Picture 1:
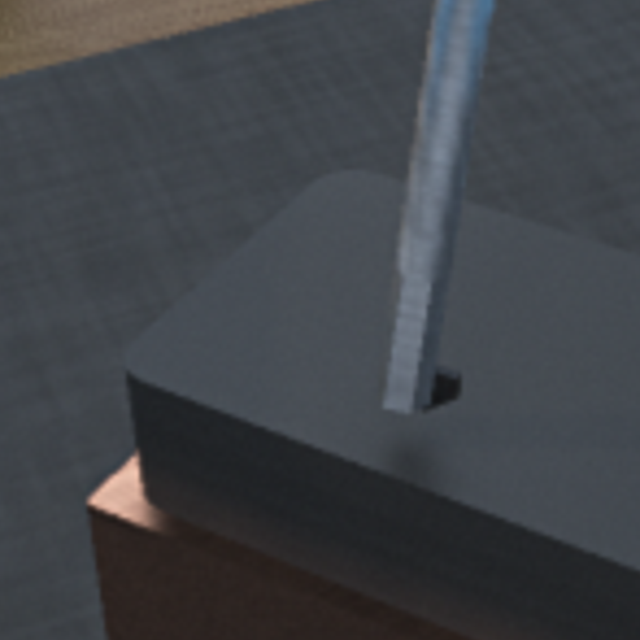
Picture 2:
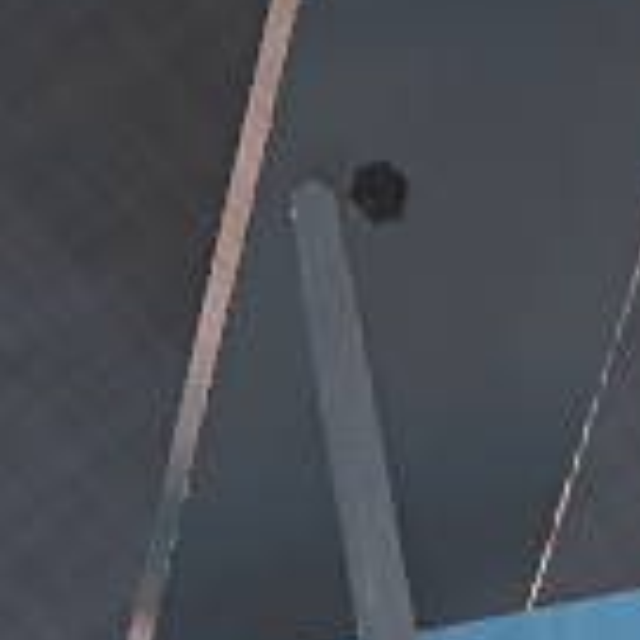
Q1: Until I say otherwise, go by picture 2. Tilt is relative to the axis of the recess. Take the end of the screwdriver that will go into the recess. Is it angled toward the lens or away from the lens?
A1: Toward the lens
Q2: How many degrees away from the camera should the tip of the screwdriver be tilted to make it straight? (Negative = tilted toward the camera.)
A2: 7°
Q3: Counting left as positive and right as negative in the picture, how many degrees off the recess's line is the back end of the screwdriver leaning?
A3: -10°
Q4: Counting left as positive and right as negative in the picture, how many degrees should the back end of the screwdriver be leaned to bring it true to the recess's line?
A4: 10°
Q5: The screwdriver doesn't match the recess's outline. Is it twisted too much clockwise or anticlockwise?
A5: anticlockwise
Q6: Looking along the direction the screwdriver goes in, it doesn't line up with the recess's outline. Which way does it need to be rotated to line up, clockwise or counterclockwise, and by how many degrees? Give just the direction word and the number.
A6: clockwise 19
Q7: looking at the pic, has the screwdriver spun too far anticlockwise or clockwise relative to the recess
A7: anticlockwise
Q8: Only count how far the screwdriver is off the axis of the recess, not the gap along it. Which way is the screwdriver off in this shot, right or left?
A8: It's off to the left.
